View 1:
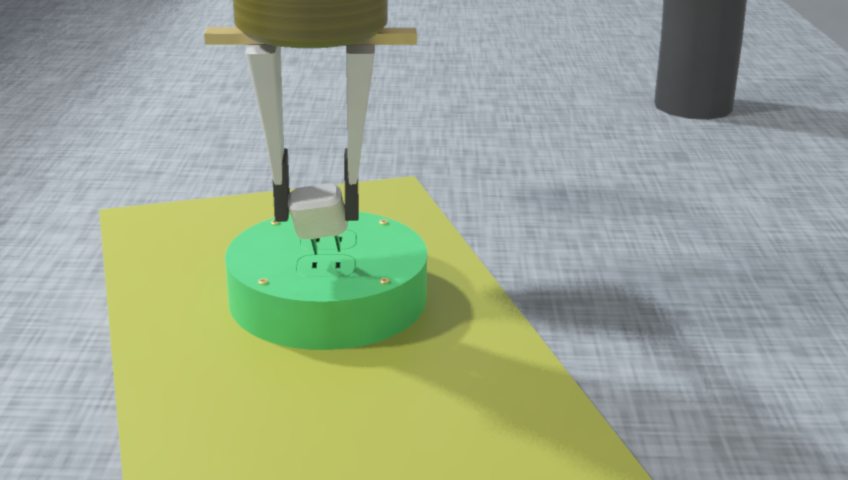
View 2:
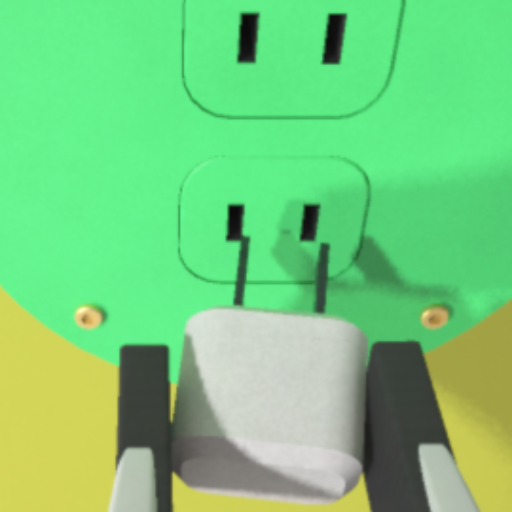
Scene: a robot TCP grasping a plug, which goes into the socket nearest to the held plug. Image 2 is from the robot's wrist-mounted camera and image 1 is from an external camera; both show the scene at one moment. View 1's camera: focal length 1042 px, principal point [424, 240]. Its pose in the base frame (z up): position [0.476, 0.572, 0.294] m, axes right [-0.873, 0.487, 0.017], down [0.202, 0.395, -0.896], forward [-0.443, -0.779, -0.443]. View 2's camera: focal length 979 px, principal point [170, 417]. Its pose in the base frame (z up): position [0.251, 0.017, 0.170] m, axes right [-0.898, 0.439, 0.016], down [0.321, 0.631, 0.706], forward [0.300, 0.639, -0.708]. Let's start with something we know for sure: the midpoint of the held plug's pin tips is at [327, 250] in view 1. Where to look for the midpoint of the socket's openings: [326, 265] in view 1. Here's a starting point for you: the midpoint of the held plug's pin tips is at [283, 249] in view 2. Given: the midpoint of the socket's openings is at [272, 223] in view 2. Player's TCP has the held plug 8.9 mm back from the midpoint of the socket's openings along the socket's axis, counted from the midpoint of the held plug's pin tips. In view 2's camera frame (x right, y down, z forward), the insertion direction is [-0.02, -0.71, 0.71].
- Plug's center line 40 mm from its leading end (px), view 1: [314, 195]
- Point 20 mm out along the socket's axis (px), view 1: [325, 232]
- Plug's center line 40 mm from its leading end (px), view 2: [262, 472]
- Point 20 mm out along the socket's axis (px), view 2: [284, 295]
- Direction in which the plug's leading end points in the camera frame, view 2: [0.13, -0.88, 0.45]
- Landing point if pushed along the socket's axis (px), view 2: [278, 219]
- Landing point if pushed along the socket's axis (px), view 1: [328, 264]

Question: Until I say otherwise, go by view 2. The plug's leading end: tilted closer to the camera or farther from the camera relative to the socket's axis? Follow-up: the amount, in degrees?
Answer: Closer, 16 deg

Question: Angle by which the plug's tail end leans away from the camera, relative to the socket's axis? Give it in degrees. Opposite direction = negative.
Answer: +16

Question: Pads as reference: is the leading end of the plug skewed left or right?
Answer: Right

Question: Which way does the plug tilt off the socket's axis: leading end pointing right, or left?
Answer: Right

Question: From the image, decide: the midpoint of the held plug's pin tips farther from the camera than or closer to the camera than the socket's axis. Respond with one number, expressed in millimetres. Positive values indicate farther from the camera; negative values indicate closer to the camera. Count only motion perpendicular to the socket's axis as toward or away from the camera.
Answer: -1

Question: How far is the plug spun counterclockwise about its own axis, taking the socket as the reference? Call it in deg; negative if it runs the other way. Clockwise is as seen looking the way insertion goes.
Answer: +1

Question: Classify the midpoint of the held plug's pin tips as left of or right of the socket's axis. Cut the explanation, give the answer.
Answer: Right

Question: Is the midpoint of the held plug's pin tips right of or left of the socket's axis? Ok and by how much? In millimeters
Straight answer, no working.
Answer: Right, 1 mm

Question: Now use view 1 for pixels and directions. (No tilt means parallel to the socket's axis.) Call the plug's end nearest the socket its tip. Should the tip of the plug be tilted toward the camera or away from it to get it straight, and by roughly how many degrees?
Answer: Toward the camera, 18°

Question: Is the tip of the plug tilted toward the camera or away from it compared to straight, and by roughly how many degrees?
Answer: Away from the camera, 18°
